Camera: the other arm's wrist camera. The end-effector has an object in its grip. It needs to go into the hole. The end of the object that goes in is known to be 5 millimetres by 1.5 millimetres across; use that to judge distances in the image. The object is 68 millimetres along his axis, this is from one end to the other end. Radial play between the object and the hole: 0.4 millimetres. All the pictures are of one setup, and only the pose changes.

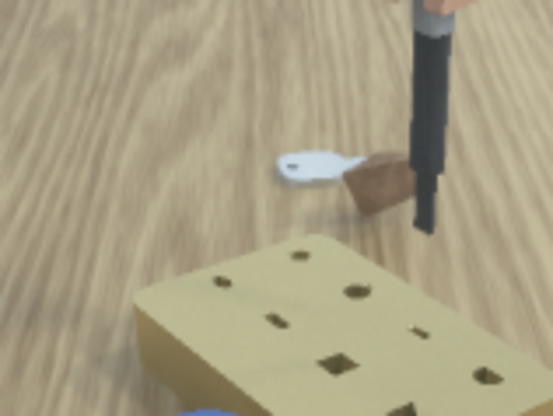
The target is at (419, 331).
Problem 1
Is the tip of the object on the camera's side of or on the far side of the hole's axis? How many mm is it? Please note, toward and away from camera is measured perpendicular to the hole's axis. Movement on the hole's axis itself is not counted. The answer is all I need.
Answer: 0 mm

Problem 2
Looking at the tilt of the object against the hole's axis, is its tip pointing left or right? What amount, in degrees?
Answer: 0°

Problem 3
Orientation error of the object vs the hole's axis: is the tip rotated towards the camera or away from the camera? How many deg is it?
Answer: 0°
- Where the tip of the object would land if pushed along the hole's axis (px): (419, 331)

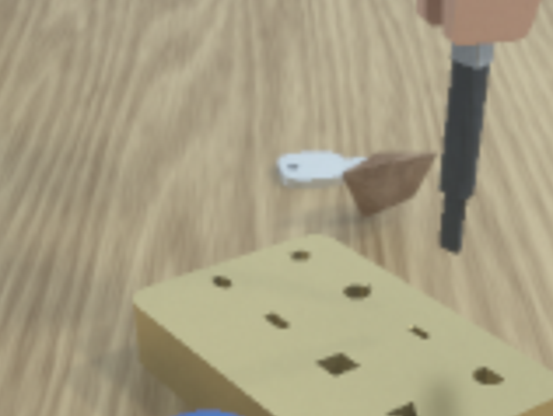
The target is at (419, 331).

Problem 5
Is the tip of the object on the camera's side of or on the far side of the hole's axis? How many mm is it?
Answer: 6 mm to the far side

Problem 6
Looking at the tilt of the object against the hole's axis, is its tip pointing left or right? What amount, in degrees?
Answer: 3° left

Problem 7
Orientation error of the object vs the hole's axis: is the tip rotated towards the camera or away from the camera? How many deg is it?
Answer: 2° away
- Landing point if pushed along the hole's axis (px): (445, 319)

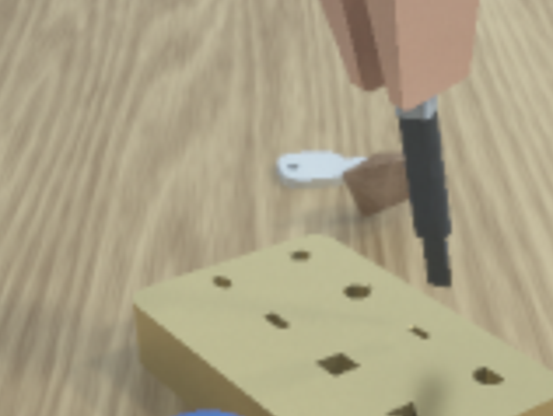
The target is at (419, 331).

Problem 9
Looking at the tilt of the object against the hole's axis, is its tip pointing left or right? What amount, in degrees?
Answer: 9° right

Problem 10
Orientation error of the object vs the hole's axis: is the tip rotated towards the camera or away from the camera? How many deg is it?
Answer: 9° away
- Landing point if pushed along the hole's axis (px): (437, 332)

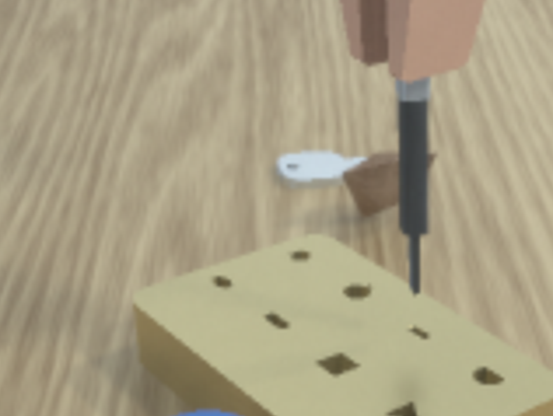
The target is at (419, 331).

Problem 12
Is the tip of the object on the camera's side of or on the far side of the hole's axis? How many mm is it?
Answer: 2 mm to the camera's side

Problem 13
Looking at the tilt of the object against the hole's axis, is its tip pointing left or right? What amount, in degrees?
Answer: 2° right

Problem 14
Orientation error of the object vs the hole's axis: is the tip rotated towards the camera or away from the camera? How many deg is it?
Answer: 3° towards
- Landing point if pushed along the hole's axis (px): (412, 335)

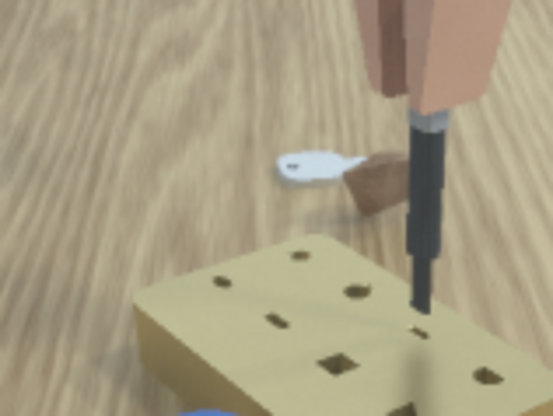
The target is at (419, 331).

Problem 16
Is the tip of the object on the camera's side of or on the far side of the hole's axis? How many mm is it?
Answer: 0 mm

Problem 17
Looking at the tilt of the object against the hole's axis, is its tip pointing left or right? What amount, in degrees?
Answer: 0°

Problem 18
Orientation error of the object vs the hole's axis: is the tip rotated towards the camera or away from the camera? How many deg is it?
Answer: 0°
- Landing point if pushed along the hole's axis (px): (419, 331)

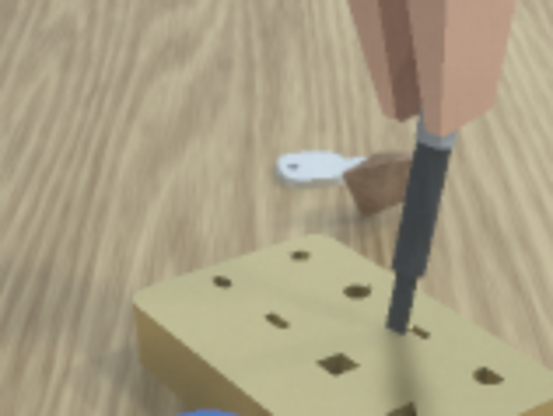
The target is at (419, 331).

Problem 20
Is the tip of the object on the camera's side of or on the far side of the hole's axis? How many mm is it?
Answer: 0 mm

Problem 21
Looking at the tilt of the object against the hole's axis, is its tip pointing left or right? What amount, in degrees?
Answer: 9° left

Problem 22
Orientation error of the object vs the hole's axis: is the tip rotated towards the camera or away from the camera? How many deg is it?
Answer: 8° towards
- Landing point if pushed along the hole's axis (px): (395, 331)

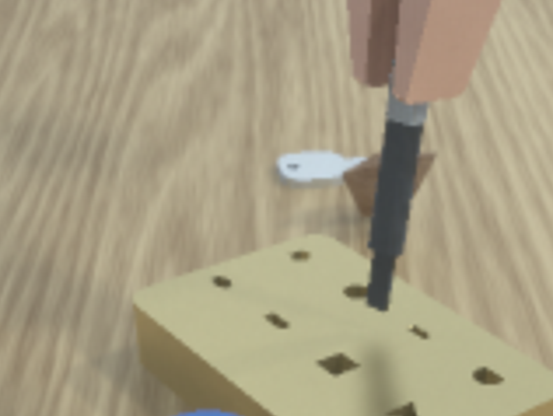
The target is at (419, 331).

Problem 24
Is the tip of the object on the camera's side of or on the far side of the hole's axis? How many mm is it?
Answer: 1 mm to the far side

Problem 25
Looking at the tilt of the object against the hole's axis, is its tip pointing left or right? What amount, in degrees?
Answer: 7° left

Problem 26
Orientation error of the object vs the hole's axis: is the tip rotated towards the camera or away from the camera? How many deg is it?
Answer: 5° towards
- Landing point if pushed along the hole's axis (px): (376, 328)

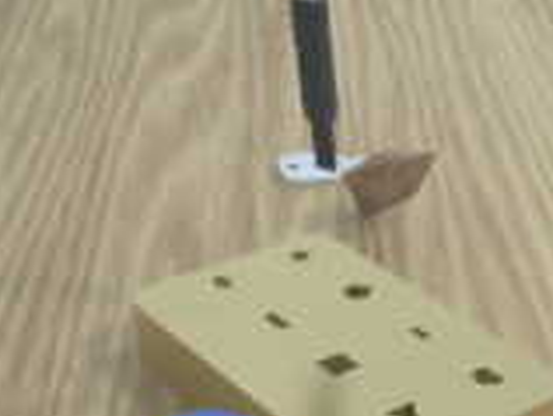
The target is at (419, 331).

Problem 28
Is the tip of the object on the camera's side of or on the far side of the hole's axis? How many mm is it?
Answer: 24 mm to the far side

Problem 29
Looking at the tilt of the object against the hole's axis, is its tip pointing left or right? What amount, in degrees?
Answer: 4° right

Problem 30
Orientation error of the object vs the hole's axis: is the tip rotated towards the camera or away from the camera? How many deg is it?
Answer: 12° away
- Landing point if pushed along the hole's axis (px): (326, 277)
